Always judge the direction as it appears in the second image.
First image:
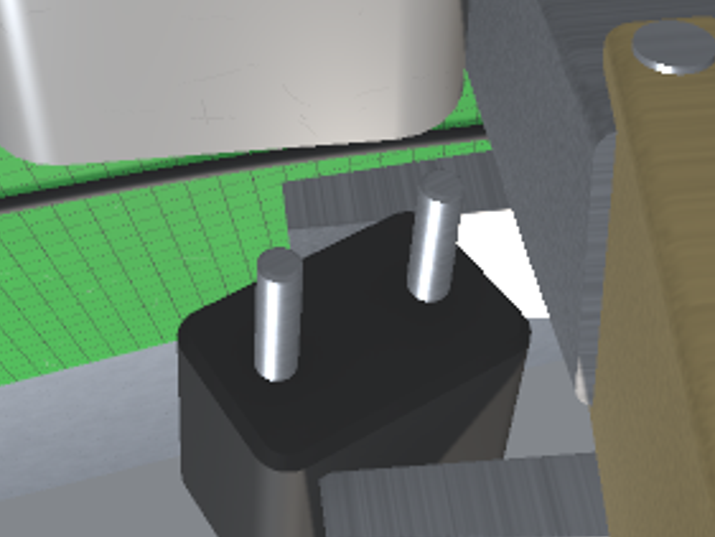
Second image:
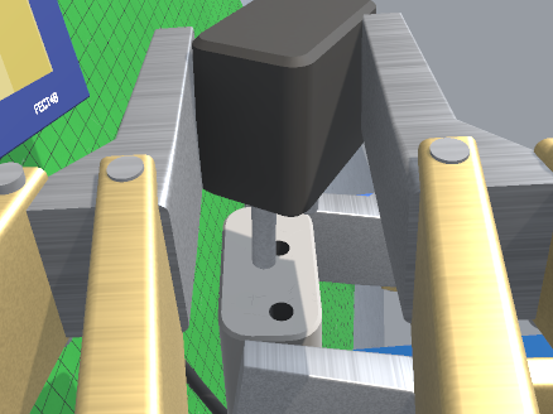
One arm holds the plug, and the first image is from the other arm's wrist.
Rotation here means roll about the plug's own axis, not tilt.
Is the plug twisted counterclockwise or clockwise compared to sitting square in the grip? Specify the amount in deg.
28° clockwise
